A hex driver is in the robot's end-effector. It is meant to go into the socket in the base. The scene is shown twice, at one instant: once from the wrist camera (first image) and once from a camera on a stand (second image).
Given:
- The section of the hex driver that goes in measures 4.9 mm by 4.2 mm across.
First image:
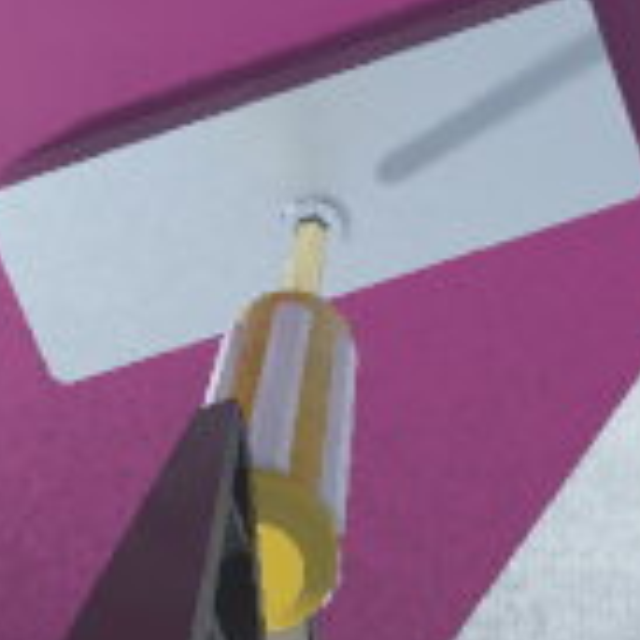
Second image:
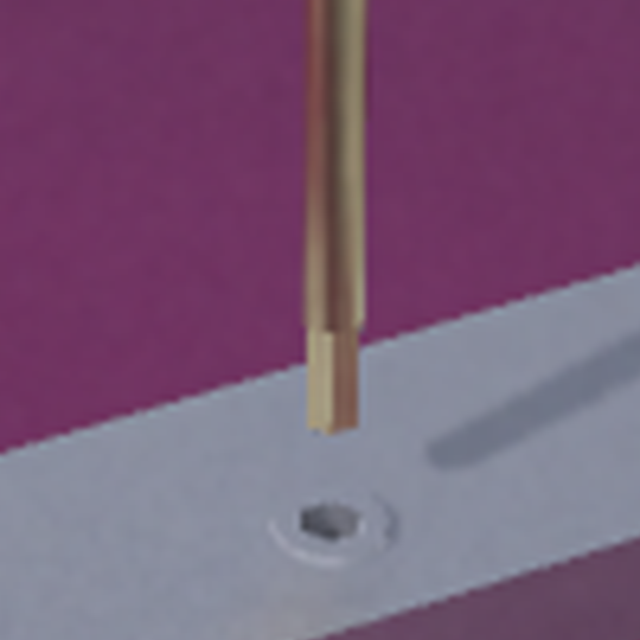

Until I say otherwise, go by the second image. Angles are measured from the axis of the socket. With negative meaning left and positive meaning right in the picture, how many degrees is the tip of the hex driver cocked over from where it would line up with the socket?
4°

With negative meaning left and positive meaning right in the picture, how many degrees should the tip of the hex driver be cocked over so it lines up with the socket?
-4°

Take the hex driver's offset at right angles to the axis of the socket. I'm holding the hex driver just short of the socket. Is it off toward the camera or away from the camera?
It's off away from the camera.

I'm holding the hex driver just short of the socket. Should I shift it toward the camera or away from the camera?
I should shift it toward the camera.

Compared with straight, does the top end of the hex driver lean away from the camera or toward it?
away

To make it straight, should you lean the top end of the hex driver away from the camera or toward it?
toward
